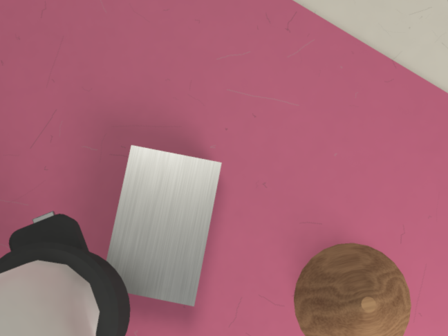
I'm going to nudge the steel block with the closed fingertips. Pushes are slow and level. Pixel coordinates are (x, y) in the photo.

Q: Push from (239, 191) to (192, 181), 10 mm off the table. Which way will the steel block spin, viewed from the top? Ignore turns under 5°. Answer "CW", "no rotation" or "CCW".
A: CCW
